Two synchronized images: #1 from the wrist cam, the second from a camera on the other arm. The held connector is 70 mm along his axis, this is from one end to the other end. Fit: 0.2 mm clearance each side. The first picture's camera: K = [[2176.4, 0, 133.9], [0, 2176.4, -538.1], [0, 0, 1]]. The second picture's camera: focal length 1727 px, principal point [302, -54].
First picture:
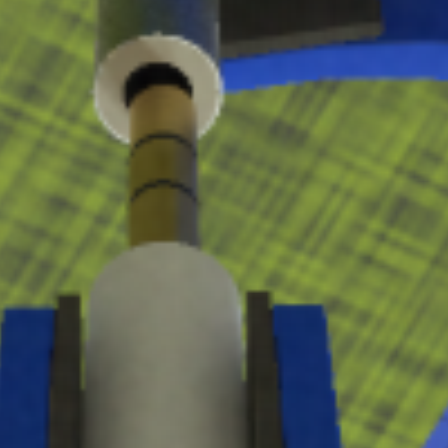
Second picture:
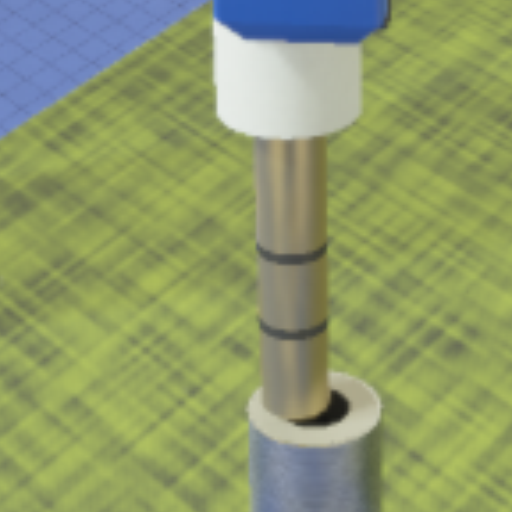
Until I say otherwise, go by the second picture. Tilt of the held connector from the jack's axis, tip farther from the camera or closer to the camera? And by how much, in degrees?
0°

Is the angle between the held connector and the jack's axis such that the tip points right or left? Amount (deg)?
0°
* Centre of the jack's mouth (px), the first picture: [157, 92]
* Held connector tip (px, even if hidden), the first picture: [162, 109]
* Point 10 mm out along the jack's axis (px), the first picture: [158, 151]
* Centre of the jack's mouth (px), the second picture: [314, 407]
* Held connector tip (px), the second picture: [295, 407]
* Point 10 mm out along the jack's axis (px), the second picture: [313, 311]
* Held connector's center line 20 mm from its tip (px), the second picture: [291, 212]
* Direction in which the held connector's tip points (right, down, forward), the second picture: [0.02, 0.95, 0.32]
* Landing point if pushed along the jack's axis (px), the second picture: [295, 408]
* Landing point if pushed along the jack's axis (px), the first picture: [162, 108]

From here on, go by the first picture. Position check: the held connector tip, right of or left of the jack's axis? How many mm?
0.5 mm right

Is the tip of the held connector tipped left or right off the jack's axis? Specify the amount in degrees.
0°

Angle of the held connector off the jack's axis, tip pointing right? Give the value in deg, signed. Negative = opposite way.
0
